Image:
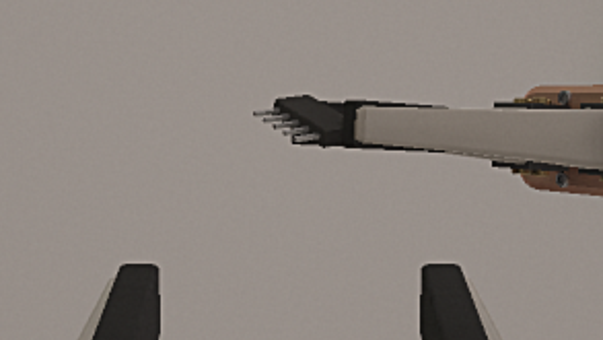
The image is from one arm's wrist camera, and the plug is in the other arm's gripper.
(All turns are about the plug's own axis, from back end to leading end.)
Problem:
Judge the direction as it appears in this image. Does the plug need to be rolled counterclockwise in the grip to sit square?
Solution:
Yes
